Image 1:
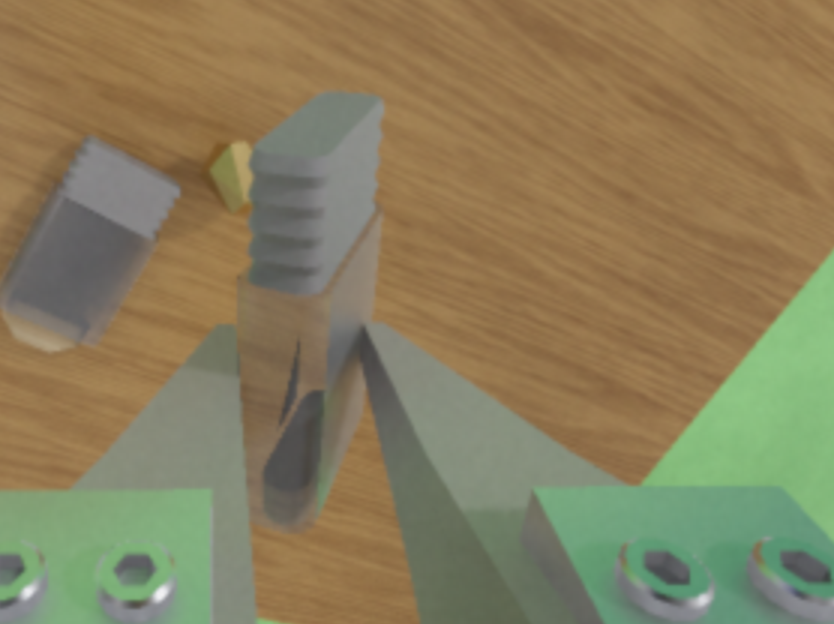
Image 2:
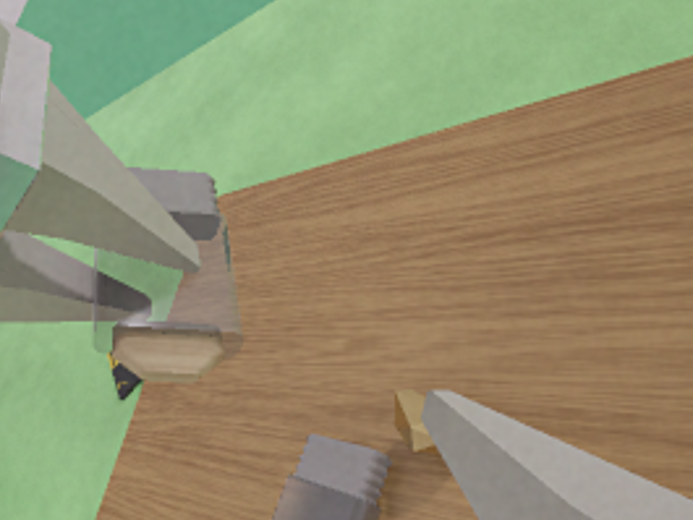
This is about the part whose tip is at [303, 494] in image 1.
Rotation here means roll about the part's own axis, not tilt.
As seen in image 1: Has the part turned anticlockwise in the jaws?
no
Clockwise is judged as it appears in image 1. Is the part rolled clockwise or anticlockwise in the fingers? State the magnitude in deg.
clockwise, 25 degrees
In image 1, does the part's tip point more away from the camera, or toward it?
away
